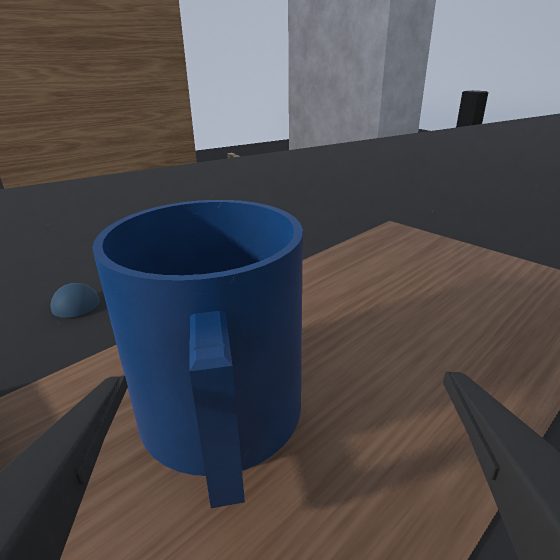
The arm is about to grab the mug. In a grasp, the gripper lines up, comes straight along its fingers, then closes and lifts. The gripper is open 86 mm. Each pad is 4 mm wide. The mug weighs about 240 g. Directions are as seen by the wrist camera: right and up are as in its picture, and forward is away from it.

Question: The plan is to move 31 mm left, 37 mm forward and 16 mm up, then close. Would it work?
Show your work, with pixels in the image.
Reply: Open fingertips: [77, 311] and [317, 307]
Their height above the table: 79 mm
Way in: clear.
The fingers overlap it by 36 mm from their tips.
Width at the pads: 34 mm
Once gripped, the pads press on it head-on.
Weight: about 240 g
Center of mass: [214, 348]
The pads can hold that.
Answer: Yes.

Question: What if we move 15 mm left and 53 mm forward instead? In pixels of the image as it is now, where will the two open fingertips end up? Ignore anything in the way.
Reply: [136, 349] and [353, 346]

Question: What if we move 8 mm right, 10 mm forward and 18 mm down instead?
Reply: [167, 434] and [459, 430]
